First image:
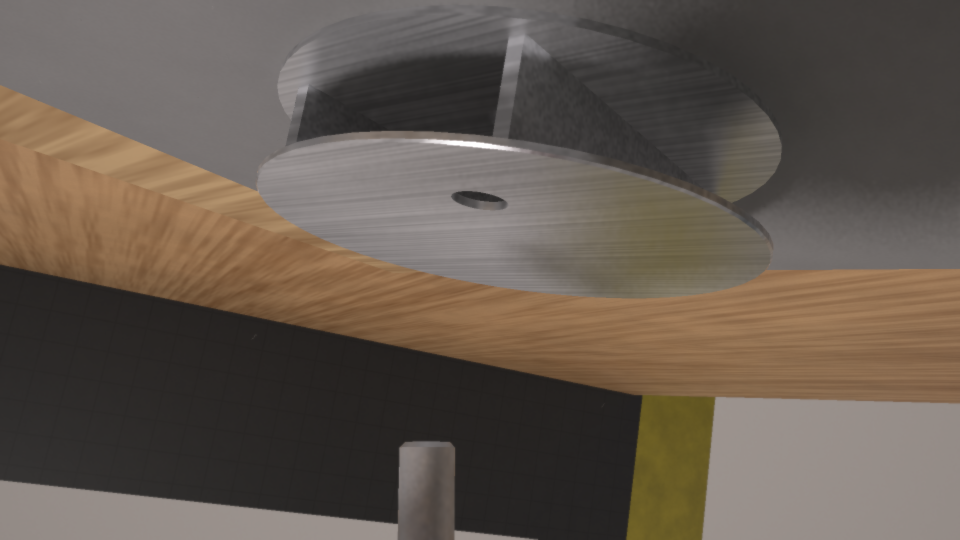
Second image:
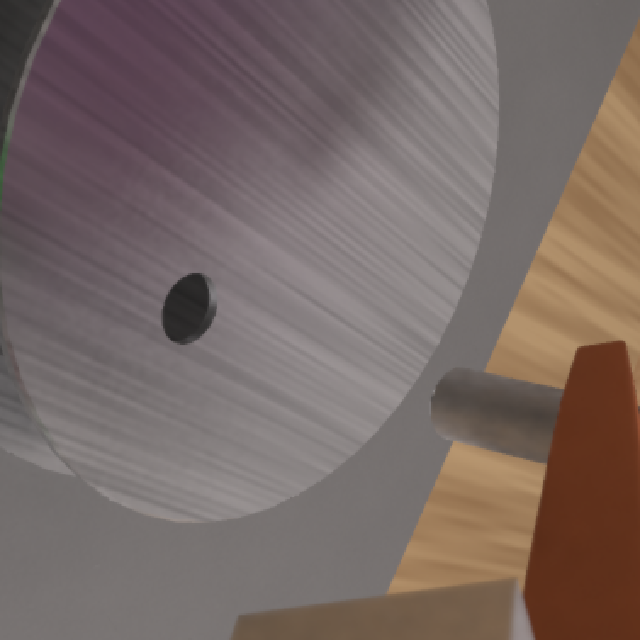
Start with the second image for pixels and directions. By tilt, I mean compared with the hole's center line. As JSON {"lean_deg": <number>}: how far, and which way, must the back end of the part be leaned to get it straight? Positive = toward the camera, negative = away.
{"lean_deg": -7}

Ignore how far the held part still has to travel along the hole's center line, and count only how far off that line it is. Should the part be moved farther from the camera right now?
No

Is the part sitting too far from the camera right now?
Yes

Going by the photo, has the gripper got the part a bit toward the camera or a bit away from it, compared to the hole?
A bit away from the camera, 3.1 mm.

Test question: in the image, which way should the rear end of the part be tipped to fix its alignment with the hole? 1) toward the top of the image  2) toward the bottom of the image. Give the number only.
2

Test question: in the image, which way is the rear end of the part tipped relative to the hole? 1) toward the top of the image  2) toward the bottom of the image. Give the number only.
1

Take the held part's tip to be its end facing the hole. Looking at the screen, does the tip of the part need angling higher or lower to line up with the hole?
Higher
